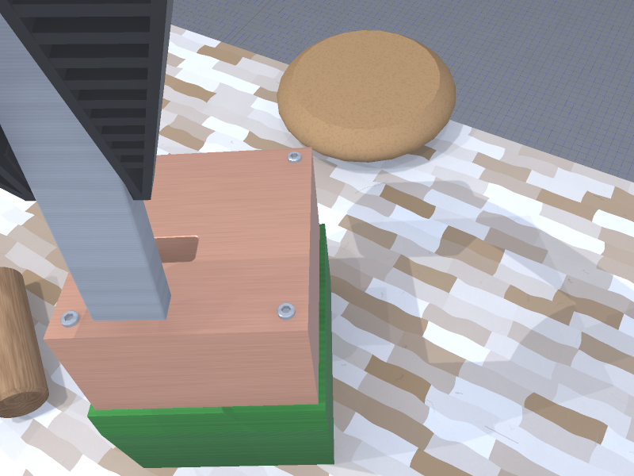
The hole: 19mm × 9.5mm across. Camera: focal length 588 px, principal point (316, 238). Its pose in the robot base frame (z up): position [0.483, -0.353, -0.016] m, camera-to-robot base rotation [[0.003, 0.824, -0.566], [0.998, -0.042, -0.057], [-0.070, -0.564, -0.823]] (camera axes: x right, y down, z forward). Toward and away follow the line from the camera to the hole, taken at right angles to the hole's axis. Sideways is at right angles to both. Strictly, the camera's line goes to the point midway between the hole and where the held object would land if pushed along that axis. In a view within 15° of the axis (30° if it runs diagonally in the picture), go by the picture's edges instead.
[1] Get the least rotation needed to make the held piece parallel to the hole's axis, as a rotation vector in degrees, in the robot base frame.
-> [4, 1, 1]

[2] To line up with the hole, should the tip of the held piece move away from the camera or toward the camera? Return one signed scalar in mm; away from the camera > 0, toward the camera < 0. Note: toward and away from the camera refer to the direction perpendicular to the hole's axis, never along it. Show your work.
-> Tip at (132, 307), hole at (163, 249)
Gap along the axis ≈ 10.0 mm
Pushed straight in, it lands at (144, 330)
Its miss has a component of 67.0 px toward the camera
Scale that way ≈ 2.78 px/mm
Offset = 67.0 / 2.78 = 24.1 mm
=> +24.1

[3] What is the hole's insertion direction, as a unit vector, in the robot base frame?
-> [0.15, 0.00, -0.99]

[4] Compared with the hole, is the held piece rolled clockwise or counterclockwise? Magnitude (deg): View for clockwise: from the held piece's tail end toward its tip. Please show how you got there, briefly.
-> Across its tip, its midline runs from (95, 307) to (168, 306)
Matched to the hole, that would run from (96, 306) to (168, 307)
So it's rolled about 1° counterclockwise
=> counterclockwise, 1°

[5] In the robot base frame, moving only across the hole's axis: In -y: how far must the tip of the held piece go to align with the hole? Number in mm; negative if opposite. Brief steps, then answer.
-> Move right ≈ 12.8 mm, along [-0.47, 0.88, -0.07]
Move away from the camera ≈ 24.1 mm, along [-0.87, -0.48, -0.13]
y: 12.8 × 0.88 + 24.1 × -0.48 = -0.3 mm
=> +0.3

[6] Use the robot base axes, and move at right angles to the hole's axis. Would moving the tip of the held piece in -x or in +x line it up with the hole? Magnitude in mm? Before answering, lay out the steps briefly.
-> Move right ≈ 12.8 mm, along [-0.47, 0.88, -0.07]
Move away from the camera ≈ 24.1 mm, along [-0.87, -0.48, -0.13]
x: 12.8 × -0.47 + 24.1 × -0.87 = -27.0 mm
=> -x, 27.0 mm

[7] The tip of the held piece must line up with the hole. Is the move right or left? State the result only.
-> right

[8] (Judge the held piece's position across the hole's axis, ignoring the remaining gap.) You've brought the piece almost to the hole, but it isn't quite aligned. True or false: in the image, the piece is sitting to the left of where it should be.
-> True

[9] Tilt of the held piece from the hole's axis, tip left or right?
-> left

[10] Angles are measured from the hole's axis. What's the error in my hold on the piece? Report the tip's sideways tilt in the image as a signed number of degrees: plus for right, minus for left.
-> -4°
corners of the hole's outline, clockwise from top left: (134, 238), (199, 235), (194, 260), (126, 263)
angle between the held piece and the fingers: 16°
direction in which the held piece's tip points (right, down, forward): [0.01, 0.69, 0.72]
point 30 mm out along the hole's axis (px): (131, 167)
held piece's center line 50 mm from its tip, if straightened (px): (47, 137)
